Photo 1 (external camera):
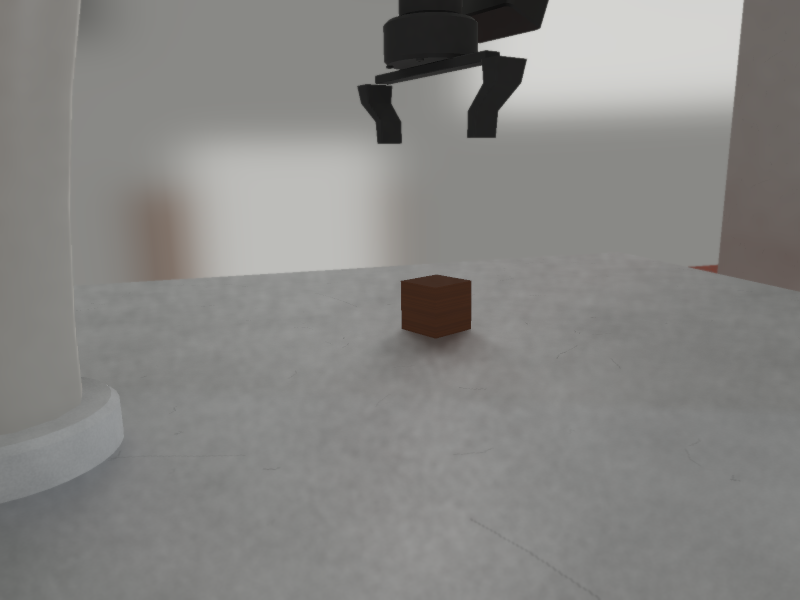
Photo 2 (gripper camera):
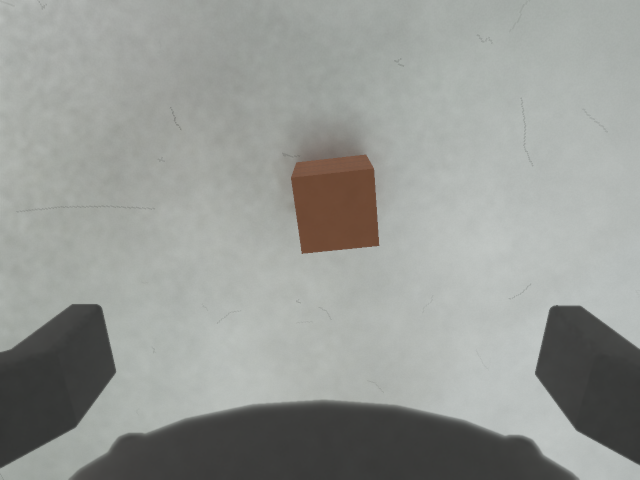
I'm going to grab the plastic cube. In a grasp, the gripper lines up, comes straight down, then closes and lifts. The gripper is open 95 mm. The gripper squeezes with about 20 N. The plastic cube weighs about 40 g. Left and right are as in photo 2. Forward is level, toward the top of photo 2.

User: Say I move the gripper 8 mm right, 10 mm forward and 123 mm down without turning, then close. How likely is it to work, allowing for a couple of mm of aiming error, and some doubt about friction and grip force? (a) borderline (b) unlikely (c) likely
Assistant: c

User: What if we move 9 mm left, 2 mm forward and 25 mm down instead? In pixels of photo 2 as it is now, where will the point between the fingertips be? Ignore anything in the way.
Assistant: [292, 283]

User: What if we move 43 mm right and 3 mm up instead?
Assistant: [528, 352]
